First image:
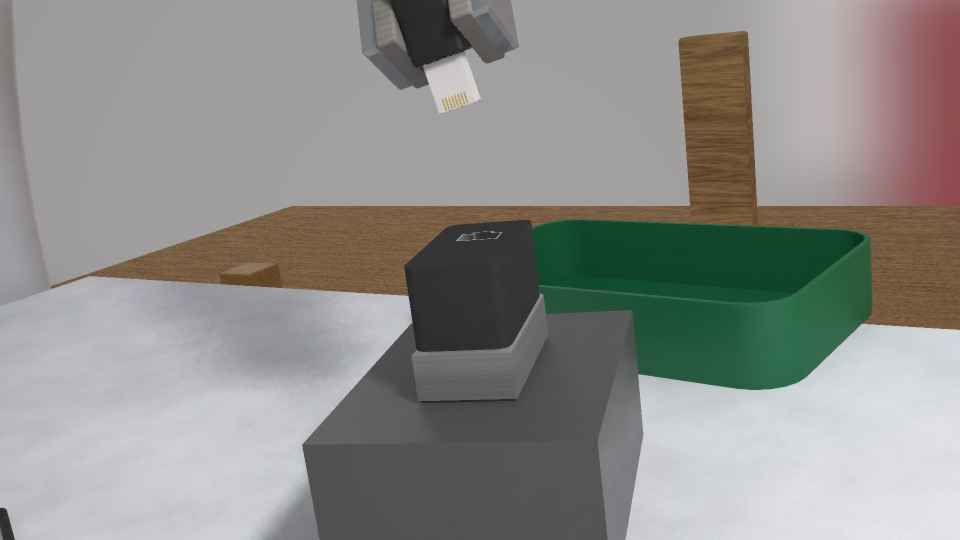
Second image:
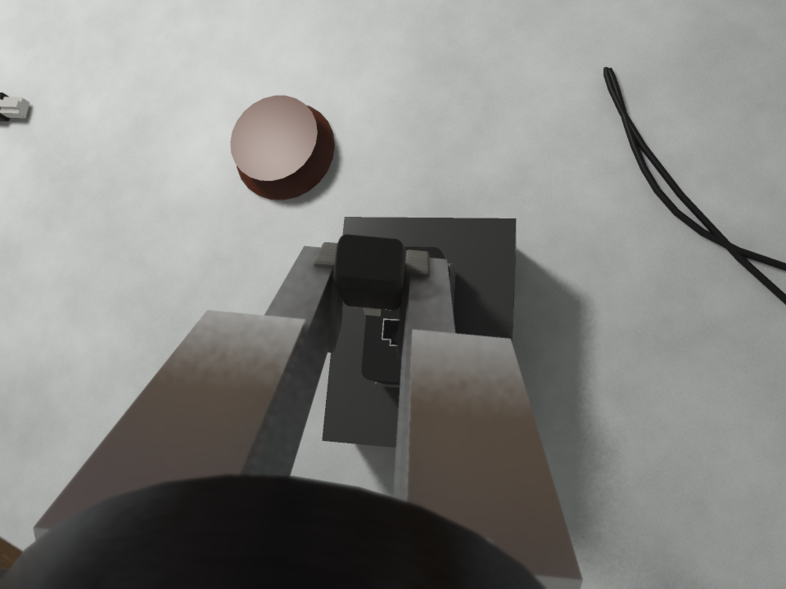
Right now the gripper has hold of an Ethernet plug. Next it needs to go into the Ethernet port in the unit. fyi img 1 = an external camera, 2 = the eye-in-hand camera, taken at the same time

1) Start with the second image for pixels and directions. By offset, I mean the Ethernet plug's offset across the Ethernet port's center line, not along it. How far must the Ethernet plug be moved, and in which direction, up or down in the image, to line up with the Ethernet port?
3.9 mm down
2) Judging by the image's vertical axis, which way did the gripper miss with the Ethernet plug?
Up
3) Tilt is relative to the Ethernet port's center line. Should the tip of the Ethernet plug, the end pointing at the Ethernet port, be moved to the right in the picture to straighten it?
Yes
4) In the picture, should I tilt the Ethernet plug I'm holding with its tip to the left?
No
